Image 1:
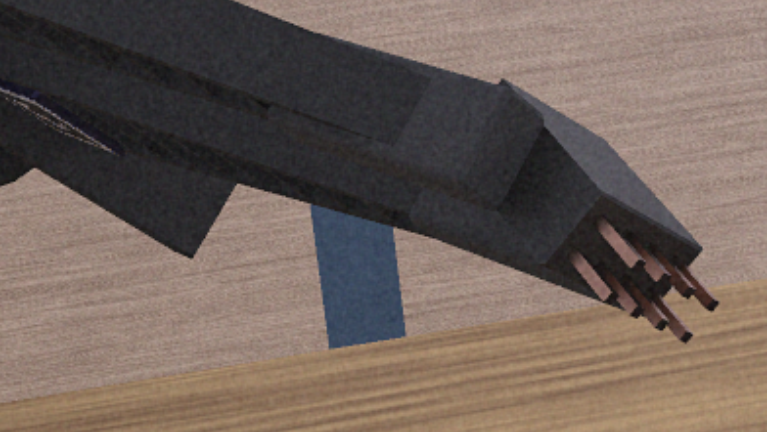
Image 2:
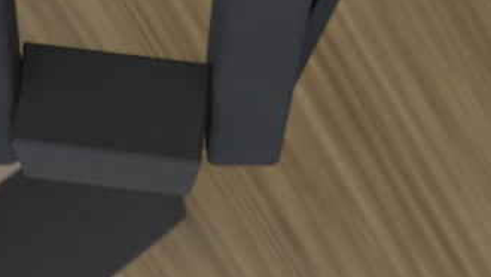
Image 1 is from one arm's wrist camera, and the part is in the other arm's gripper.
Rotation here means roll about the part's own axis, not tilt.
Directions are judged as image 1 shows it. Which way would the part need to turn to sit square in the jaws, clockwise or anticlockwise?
clockwise
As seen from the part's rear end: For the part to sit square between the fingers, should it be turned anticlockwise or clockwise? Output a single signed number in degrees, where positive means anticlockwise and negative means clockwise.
+6.6
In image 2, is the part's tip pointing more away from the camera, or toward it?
away
